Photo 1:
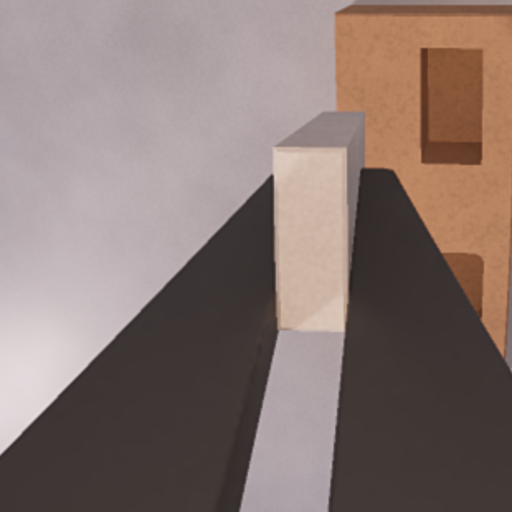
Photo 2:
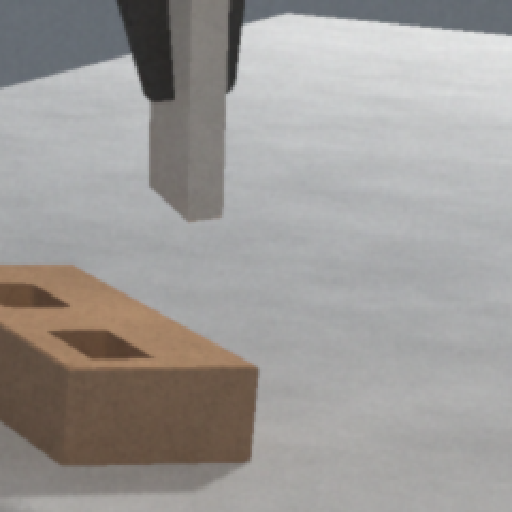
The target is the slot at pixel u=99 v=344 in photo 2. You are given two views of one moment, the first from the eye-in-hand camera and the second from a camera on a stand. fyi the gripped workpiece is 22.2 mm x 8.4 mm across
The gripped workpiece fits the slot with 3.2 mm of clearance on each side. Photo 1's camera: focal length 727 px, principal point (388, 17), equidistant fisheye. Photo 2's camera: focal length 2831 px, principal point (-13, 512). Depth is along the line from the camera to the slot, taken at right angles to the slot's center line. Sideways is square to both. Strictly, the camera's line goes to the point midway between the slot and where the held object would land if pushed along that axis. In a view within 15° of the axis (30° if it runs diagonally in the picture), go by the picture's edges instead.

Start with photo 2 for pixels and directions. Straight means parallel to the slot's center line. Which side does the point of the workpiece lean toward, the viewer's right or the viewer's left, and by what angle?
The viewer's right, 3.7°
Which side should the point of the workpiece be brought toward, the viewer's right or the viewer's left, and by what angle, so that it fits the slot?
The viewer's left, 3.7°
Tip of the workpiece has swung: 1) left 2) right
2
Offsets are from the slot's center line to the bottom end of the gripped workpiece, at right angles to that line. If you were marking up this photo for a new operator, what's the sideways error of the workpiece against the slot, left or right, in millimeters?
Right, 16.2 mm
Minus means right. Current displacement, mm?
-16.2 mm
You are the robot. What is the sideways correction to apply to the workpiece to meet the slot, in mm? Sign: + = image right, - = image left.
-16.2 mm
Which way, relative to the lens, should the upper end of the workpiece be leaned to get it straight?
Away from the lens
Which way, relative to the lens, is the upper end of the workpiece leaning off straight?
Toward the lens
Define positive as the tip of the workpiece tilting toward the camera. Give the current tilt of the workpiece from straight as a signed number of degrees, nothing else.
-12.9
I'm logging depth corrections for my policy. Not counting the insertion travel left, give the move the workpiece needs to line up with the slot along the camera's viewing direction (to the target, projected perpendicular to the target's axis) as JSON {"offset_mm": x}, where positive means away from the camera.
{"offset_mm": -12.5}
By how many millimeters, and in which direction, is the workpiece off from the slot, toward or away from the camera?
12.5 mm away from the camera
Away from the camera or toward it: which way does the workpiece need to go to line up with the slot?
toward
